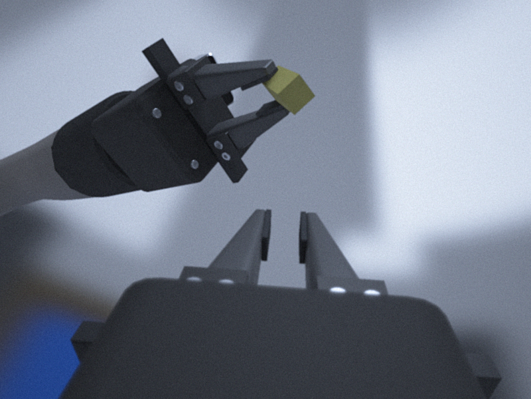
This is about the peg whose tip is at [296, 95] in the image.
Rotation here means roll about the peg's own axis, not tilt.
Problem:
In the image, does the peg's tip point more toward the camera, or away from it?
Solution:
Toward
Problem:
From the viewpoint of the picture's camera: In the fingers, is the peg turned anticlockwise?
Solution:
Yes
